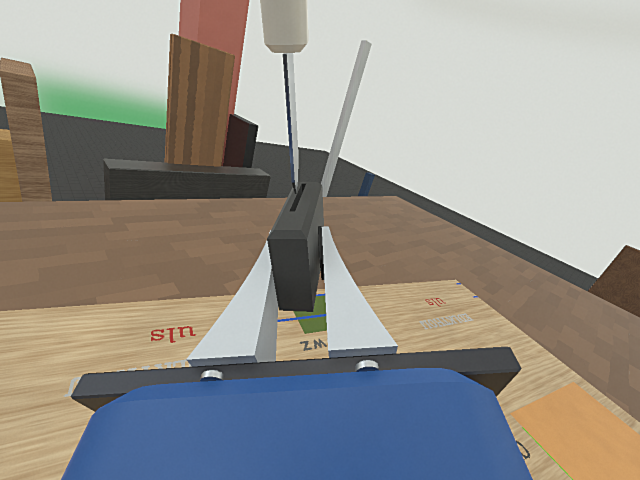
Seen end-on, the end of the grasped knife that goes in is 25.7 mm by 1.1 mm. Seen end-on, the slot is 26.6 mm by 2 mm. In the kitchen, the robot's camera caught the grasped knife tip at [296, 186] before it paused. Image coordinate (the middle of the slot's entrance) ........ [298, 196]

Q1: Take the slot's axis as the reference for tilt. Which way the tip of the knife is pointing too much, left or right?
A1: It points too much to the left.

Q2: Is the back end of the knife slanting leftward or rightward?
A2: It slants rightward.

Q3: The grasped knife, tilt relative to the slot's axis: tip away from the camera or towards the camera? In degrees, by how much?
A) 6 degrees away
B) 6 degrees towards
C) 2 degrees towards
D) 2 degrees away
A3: A

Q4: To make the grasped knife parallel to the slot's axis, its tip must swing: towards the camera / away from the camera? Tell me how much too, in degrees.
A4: towards, 6 degrees

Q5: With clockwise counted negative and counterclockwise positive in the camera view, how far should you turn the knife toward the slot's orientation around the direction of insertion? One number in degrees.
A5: -6°

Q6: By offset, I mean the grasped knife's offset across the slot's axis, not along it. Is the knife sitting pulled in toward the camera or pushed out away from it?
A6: Pushed out away from the camera, 7.2 mm.

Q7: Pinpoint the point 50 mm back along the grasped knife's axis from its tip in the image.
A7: [287, 33]

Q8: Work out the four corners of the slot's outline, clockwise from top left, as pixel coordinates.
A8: [301, 183], [306, 183], [295, 211], [289, 211]

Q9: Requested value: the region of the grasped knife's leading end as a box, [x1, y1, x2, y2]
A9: [294, 179, 298, 193]

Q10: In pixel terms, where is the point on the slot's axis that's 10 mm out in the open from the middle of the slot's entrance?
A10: [296, 170]

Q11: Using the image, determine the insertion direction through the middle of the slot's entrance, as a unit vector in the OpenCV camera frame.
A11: [0.05, 0.85, 0.52]

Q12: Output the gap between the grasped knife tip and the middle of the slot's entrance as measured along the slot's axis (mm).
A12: 1.3 mm

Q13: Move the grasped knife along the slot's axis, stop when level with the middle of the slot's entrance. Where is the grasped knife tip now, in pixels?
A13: [296, 189]
